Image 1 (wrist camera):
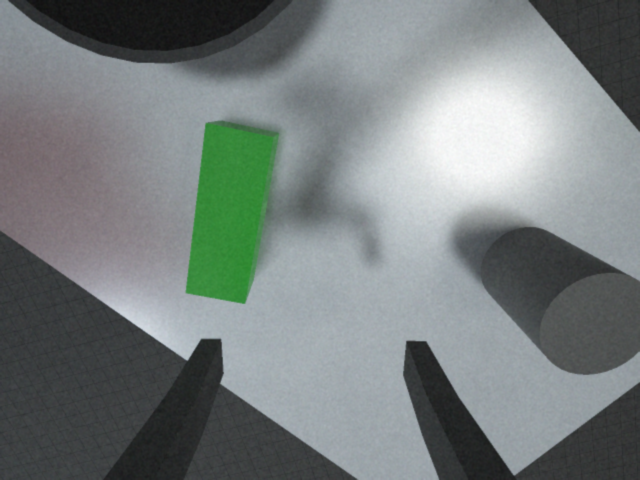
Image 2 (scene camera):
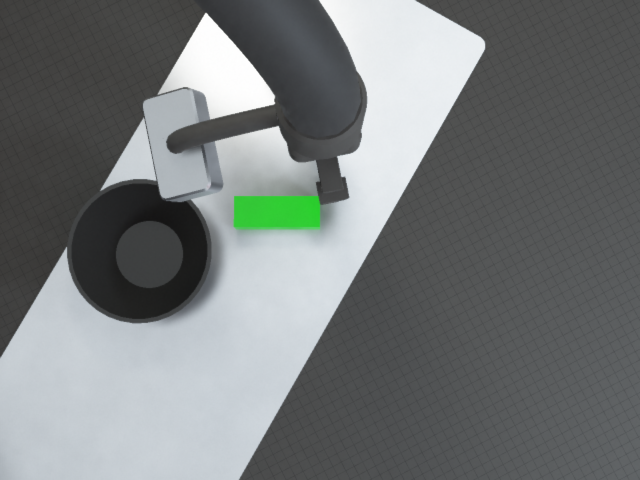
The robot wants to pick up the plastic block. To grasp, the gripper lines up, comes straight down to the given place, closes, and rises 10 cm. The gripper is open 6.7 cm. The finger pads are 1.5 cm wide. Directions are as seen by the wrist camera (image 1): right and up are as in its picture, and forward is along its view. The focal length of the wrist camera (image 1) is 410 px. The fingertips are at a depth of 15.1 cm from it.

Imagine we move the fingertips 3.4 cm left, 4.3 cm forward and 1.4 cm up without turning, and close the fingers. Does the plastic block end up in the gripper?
No

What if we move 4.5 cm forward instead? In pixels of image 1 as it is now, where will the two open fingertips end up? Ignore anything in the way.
(244, 329) and (385, 331)

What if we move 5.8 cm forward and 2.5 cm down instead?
(249, 373) and (380, 374)
